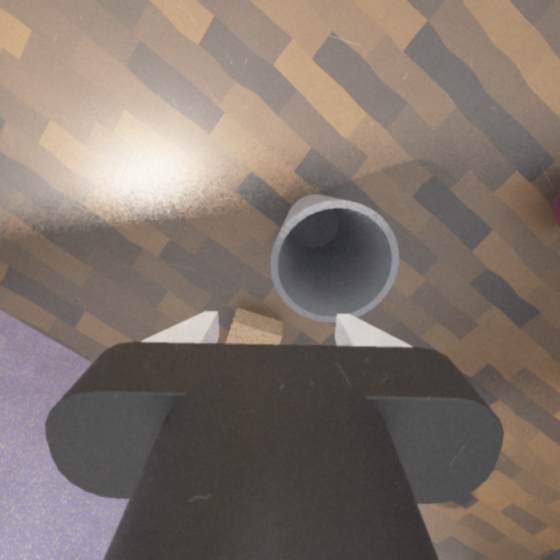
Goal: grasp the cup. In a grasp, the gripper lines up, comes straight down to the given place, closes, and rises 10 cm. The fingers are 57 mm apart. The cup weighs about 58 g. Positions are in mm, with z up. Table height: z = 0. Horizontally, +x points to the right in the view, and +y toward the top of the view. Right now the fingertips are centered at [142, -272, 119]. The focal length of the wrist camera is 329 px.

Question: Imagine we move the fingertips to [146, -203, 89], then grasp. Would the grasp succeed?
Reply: No

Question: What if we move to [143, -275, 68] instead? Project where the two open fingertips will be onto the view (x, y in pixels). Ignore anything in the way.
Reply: [234, 288] and [324, 290]

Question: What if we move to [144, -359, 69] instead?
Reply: [241, 396] and [319, 398]

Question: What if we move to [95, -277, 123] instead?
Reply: [121, 336] and [239, 338]

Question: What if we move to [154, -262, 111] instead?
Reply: [244, 297] and [359, 300]
